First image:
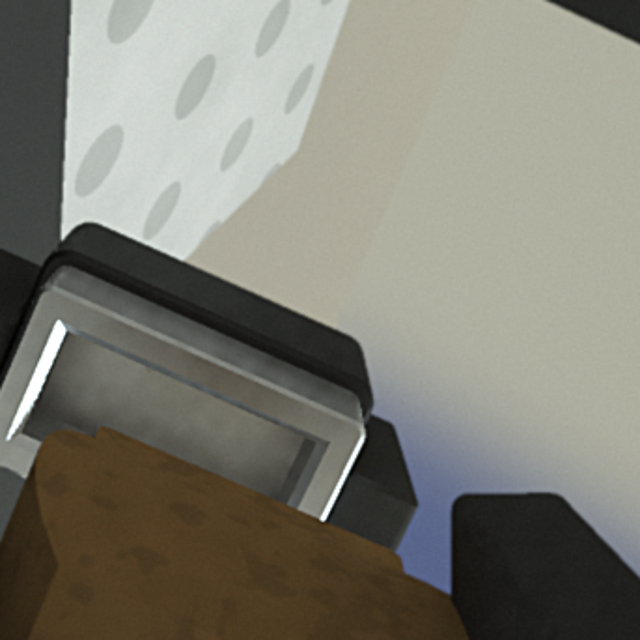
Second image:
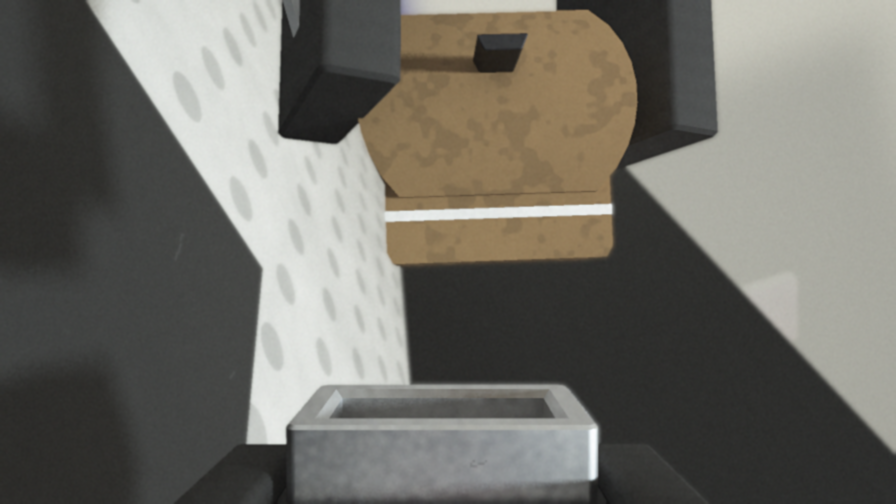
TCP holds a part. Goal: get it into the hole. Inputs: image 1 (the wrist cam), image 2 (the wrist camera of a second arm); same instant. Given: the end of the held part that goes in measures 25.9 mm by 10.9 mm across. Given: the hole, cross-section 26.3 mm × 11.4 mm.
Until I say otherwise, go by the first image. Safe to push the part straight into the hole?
No. Swing the part's tail end 5 deg further from the camera, pivoting on its leading end. Shift the part 7 mm to the left and 1 mm nearer to the camera. Then guide it straight in.

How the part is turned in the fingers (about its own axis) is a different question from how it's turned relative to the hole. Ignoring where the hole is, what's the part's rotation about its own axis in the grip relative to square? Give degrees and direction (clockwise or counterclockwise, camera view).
23° clockwise
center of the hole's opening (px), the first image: [166, 441]
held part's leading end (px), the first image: [224, 545]
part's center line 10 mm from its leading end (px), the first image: [216, 600]
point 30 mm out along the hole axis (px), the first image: [124, 606]
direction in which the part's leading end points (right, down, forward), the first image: [0.08, -0.07, 0.99]
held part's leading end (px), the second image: [495, 261]
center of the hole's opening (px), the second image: [442, 402]
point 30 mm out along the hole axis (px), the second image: [442, 154]
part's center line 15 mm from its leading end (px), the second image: [491, 140]
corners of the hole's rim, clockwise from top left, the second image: [342, 390], [543, 390], [559, 416], [325, 416]
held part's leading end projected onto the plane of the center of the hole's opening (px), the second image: [495, 400]
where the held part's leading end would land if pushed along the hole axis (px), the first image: [232, 461]

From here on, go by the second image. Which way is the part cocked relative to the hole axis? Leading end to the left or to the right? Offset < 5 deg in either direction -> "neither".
neither

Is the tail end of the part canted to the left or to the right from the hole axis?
left
